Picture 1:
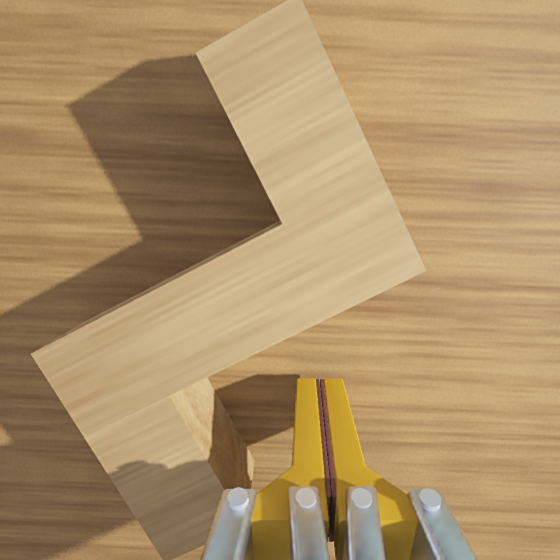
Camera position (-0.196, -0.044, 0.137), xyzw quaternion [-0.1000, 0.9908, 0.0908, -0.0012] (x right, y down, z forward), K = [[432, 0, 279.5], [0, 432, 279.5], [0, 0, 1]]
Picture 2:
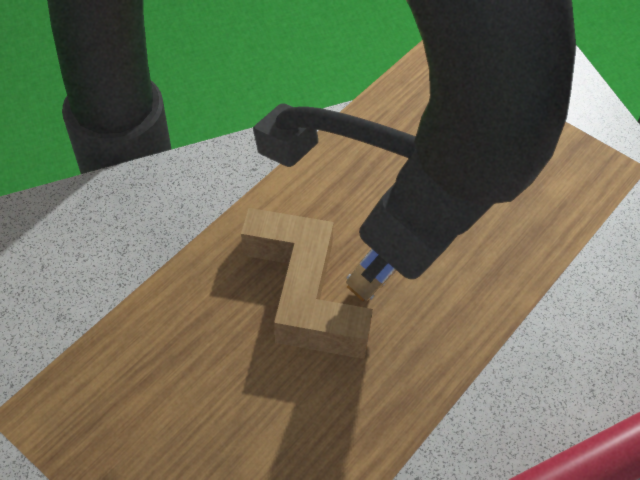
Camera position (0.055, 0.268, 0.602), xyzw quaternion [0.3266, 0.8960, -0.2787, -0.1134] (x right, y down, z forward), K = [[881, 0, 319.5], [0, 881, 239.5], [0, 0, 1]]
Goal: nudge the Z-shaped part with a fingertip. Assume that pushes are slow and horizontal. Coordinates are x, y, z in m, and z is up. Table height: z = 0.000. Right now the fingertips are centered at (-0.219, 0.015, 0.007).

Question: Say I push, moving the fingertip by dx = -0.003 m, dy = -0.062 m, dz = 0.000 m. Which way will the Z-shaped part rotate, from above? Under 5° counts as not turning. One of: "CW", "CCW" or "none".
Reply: CCW

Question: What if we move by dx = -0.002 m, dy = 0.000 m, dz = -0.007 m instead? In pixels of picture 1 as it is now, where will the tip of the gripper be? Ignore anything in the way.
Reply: (322, 391)

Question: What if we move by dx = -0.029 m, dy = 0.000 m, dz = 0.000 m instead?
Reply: (407, 417)
